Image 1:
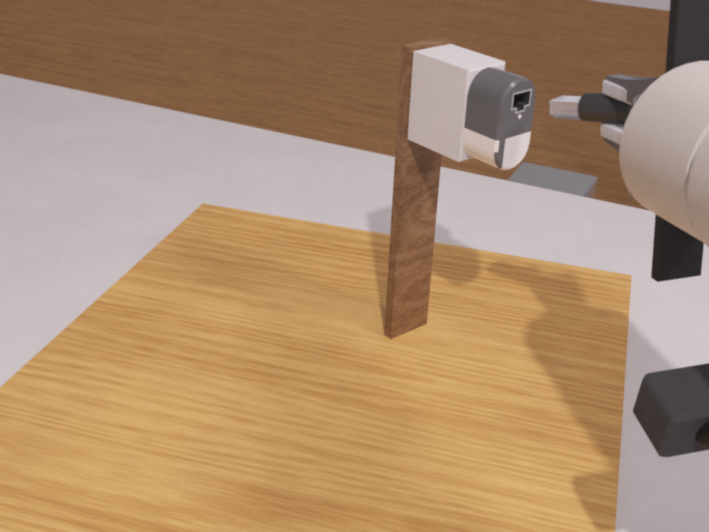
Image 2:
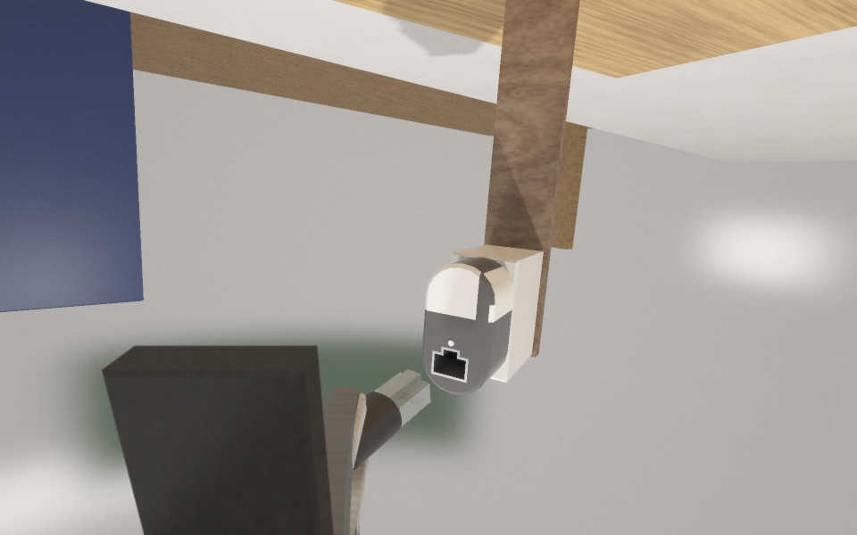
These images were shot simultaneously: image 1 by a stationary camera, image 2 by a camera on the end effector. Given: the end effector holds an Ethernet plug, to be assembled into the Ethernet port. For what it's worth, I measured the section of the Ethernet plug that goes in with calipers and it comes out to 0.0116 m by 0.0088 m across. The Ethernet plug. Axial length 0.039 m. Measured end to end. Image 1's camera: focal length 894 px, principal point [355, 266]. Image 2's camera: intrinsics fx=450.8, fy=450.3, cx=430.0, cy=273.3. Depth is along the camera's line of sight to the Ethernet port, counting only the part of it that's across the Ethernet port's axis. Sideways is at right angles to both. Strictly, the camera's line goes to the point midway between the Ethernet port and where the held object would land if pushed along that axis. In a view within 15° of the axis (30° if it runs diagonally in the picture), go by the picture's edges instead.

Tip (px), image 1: [555, 105]
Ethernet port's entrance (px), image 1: [521, 99]
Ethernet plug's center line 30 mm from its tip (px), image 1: [615, 108]
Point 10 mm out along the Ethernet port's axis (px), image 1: [537, 105]
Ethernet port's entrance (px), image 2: [449, 366]
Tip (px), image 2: [415, 386]
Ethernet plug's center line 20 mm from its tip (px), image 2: [372, 420]
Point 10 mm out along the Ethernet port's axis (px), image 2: [436, 375]
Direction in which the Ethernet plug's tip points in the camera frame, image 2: [0.58, -0.29, 0.76]
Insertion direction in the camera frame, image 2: [0.45, -0.13, 0.88]
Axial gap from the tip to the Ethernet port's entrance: 17.7 mm
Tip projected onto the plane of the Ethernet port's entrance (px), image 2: [440, 368]
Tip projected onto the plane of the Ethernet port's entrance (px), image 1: [526, 95]

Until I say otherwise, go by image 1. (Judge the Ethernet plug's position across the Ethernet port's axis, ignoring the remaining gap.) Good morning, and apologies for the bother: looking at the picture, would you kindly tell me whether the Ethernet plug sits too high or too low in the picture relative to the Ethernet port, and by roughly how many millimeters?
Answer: Too high, by 2.8 mm

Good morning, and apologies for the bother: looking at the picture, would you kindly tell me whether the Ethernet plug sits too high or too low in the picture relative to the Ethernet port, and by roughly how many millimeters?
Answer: Too high, by 2.8 mm

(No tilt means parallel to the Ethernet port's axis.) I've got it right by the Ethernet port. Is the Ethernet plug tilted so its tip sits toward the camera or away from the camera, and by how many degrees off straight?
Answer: Tip toward the camera, 4°

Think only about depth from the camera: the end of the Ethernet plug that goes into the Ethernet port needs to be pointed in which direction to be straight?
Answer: Away from the camera

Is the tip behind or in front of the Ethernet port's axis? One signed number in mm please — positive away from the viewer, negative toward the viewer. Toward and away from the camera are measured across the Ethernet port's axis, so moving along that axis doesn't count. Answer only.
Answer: 2.6

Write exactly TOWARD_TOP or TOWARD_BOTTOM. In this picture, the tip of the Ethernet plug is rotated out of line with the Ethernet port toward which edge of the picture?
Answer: TOWARD_BOTTOM

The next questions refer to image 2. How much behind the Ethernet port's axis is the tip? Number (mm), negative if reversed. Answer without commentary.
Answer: 3.5

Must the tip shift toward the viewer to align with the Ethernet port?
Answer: Yes
